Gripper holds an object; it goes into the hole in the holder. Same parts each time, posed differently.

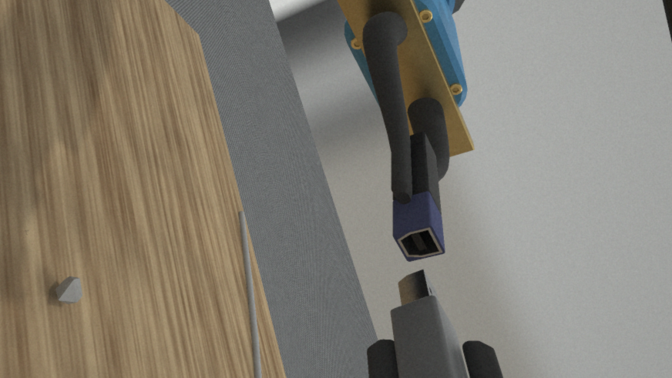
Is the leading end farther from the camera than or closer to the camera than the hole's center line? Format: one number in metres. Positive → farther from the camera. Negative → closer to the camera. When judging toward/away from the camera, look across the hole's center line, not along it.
0.001

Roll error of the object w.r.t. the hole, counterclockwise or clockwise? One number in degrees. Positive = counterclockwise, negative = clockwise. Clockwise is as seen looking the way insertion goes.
2

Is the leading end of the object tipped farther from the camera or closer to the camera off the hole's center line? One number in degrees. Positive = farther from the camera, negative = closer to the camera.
8
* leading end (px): (415, 284)
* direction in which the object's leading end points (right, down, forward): [0.05, -0.50, 0.87]

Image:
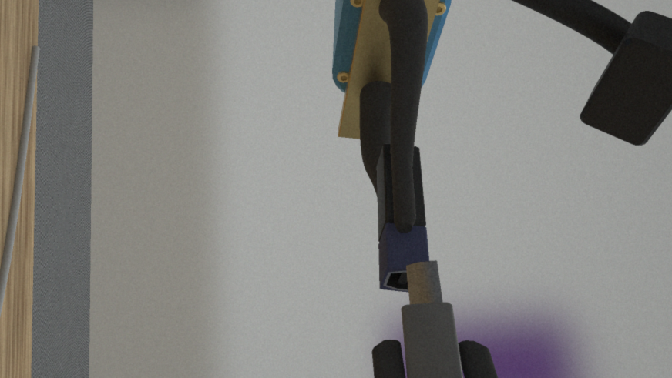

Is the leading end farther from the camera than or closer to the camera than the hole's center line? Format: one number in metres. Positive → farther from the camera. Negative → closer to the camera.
-0.006

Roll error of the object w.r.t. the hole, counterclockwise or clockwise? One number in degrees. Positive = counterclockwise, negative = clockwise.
17

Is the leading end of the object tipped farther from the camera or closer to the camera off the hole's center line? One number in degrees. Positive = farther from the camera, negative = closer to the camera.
-1
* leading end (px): (422, 269)
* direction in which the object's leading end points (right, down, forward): [0.04, -0.76, 0.65]

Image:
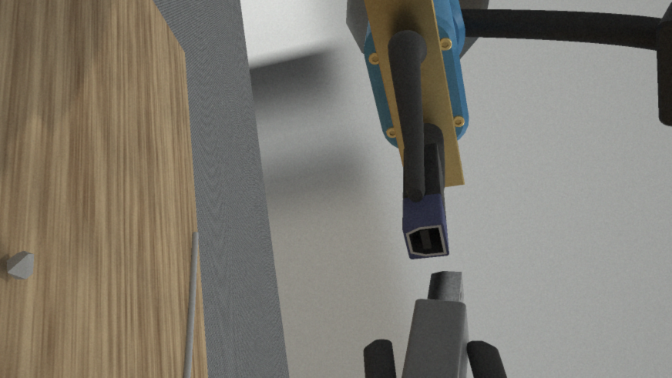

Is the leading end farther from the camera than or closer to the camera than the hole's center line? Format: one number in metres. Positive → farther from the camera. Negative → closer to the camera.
0.001

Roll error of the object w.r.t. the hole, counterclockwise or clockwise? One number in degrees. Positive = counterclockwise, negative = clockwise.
-4

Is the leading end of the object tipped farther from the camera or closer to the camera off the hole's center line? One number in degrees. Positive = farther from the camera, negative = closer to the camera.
-1
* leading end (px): (447, 282)
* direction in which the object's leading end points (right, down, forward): [0.30, -0.55, 0.78]
